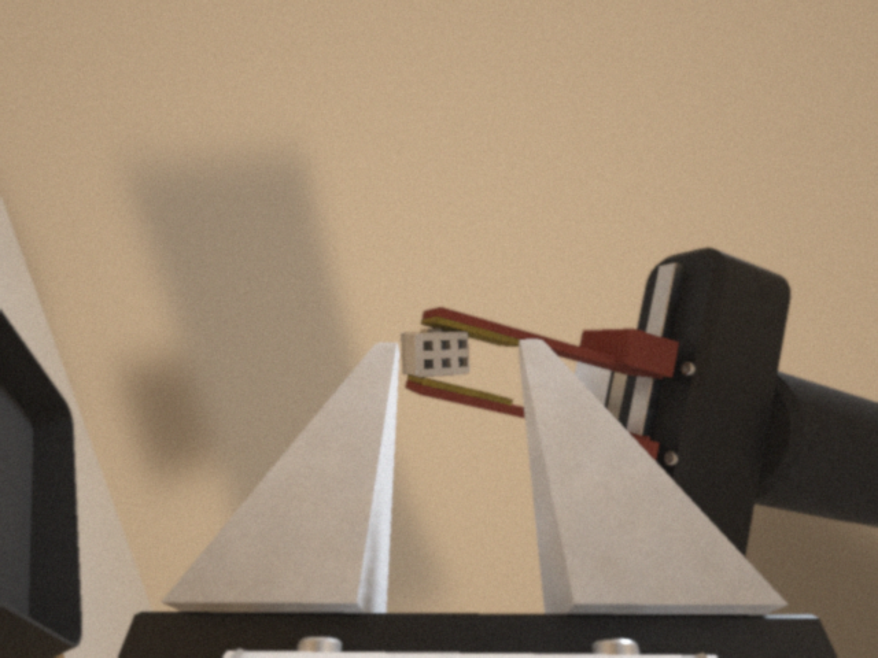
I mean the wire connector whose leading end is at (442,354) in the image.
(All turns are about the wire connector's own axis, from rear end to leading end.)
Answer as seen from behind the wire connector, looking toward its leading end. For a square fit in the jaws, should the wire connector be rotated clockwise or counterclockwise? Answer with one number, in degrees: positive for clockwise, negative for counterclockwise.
-17
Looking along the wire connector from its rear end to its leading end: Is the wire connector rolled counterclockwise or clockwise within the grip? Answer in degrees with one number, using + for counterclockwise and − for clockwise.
-17
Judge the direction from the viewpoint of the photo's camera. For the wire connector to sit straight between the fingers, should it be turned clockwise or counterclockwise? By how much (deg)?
17° clockwise
